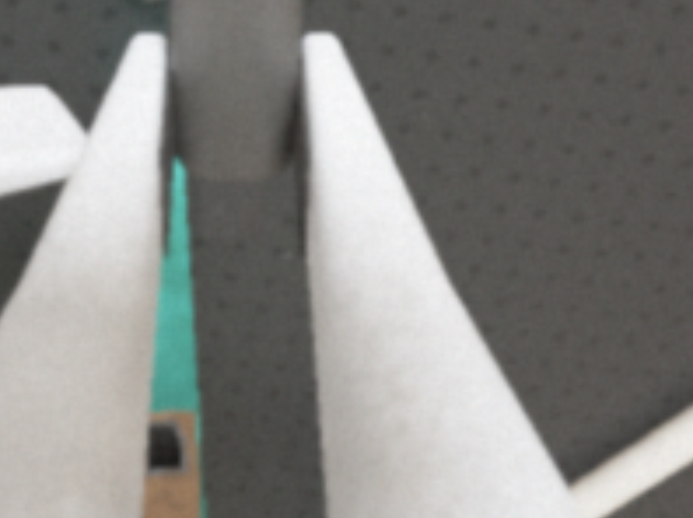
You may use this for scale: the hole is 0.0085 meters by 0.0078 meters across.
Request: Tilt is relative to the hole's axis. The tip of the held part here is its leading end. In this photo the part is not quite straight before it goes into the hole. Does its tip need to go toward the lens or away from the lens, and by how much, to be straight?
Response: Toward the lens, 7°

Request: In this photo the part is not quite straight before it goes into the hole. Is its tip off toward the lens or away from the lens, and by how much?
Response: Away from the lens, 7°

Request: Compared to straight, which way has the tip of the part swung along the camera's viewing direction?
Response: Away from the camera

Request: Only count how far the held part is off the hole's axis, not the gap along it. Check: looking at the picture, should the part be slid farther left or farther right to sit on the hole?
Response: Farther left

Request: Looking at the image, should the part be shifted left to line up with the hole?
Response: Yes

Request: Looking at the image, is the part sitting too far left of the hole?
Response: No
